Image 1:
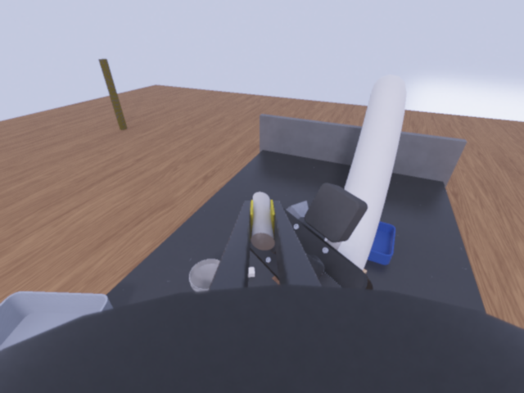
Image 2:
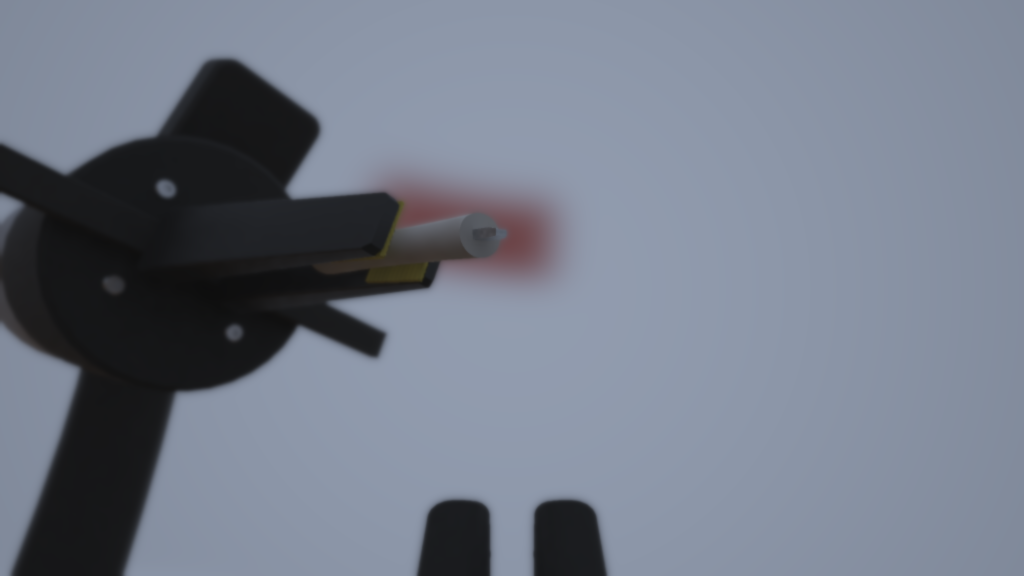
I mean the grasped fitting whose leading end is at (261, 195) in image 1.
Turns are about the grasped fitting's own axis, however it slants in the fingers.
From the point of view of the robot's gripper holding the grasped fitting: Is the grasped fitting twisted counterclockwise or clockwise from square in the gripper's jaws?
Clockwise

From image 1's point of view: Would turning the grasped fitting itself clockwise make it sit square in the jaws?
No

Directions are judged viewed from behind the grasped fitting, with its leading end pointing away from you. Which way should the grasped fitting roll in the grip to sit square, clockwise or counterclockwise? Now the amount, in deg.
25.1° counterclockwise

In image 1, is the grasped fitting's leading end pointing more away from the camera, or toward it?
Away

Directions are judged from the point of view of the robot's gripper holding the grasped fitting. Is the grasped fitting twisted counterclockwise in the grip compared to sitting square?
No
